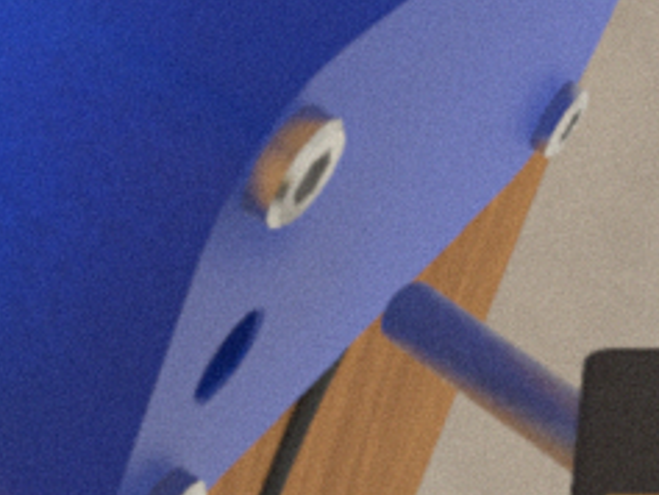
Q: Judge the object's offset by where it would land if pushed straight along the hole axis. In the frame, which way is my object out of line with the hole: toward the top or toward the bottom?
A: top
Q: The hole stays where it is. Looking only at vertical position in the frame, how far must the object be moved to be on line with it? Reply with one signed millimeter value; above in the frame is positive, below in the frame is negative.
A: -7.7 mm
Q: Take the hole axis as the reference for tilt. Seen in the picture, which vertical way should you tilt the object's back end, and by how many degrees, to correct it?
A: Up, 4°
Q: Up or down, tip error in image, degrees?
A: Up 4°
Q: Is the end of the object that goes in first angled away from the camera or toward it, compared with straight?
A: away
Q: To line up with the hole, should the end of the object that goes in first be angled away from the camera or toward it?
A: toward
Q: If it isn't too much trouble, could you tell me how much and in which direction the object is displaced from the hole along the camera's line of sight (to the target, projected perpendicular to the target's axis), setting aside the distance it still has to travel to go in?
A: 11.4 mm away from the camera
